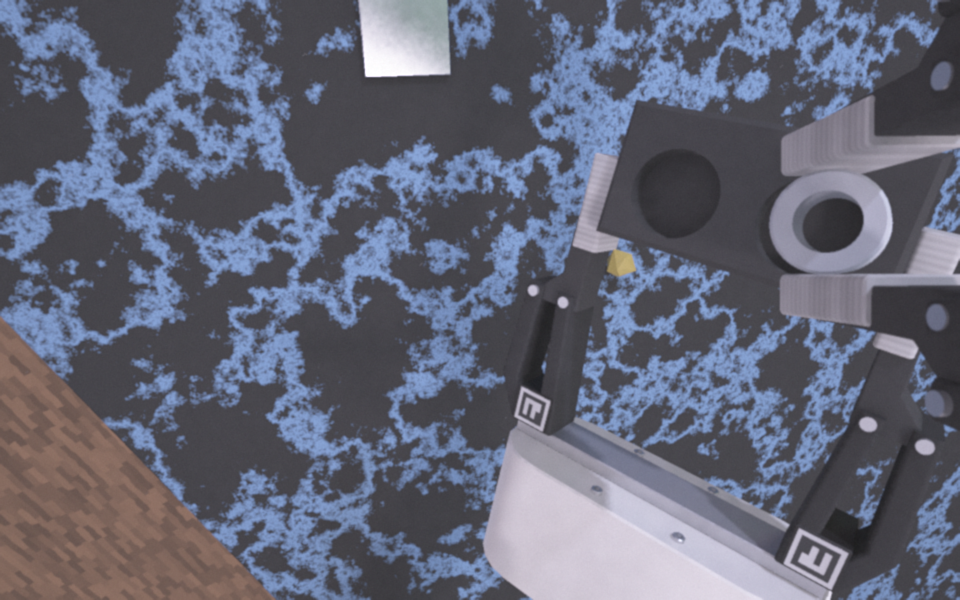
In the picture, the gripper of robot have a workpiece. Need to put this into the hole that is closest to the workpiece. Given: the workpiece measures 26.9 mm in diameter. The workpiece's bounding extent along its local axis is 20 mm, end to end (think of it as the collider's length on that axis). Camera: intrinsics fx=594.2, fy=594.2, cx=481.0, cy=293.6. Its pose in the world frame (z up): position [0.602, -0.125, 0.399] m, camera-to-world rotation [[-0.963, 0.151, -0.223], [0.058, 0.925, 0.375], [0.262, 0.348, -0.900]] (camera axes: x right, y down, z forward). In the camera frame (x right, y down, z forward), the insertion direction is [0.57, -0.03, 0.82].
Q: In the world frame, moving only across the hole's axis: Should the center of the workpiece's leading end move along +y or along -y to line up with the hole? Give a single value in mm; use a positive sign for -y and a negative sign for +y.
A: -0.5
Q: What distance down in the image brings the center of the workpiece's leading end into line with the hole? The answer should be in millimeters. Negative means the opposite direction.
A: -0.7
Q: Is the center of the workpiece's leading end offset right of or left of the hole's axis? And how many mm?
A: 8.1 mm right
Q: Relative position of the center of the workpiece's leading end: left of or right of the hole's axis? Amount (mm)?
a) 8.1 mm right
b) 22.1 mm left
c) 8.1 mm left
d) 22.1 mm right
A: a
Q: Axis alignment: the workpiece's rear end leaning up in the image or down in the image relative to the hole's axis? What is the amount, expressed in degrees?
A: 0 deg
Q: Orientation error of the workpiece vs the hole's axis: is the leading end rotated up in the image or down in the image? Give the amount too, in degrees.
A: 0 deg
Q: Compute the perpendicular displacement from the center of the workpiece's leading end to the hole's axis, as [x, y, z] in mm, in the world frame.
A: [5.3, 0.5, -6.2]
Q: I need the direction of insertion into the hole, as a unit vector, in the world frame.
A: [-0.74, 0.31, -0.60]
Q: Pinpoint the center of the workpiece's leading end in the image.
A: (834, 226)
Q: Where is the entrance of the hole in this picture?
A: (808, 228)
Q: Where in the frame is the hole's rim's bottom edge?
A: (807, 278)
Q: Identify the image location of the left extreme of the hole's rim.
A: (754, 230)
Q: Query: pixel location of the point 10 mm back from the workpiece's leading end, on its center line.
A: (830, 224)
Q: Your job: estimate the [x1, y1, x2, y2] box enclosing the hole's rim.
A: [754, 177, 868, 278]
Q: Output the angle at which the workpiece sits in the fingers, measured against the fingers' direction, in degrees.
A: 34
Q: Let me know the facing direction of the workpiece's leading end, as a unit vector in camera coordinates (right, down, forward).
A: [0.57, -0.04, 0.82]
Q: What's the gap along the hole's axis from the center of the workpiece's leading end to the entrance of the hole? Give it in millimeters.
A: Unclear when looking along the axis: about 7 to 29 mm. A side view would help.
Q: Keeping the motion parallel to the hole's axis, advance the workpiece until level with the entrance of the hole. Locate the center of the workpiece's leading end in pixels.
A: (839, 229)
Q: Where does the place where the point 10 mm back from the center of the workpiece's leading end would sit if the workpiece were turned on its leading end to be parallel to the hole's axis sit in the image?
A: (830, 223)
